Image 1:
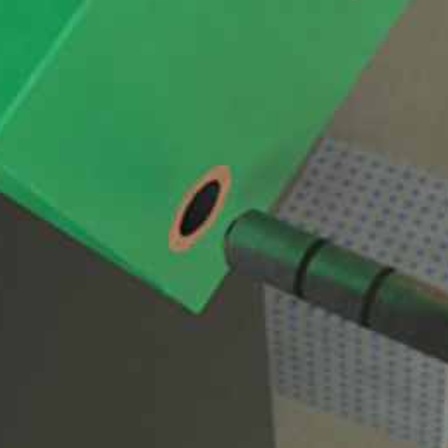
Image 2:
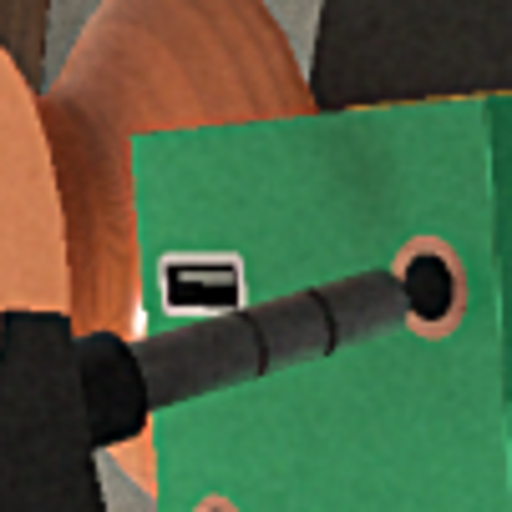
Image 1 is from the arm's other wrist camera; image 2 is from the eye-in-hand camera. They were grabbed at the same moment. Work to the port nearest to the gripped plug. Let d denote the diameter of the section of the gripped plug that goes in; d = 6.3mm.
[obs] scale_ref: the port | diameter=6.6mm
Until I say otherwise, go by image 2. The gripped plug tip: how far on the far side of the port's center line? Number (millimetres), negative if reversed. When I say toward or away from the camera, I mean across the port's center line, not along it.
-0.4
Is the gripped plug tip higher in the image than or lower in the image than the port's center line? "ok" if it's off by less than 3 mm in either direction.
ok
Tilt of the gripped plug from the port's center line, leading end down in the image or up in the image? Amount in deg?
8° up
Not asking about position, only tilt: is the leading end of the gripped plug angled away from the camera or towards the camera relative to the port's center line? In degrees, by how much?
7° towards
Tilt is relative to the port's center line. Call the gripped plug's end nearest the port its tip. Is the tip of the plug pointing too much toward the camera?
Yes
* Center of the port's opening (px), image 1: (199, 208)
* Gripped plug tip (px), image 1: (236, 235)
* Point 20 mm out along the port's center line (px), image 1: (366, 310)
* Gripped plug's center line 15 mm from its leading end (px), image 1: (365, 291)
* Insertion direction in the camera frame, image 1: [-0.85, -0.49, 0.20]
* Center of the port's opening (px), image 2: (428, 286)
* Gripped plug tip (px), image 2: (394, 298)
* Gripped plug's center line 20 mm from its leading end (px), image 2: (214, 353)
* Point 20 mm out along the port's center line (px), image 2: (264, 307)
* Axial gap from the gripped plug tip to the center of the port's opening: 4.9 mm
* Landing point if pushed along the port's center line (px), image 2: (432, 293)
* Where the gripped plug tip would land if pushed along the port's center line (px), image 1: (195, 210)
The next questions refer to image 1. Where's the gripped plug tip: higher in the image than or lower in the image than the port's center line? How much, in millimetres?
0.4 mm lower
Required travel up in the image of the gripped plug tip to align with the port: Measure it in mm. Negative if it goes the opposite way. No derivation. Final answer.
0.4
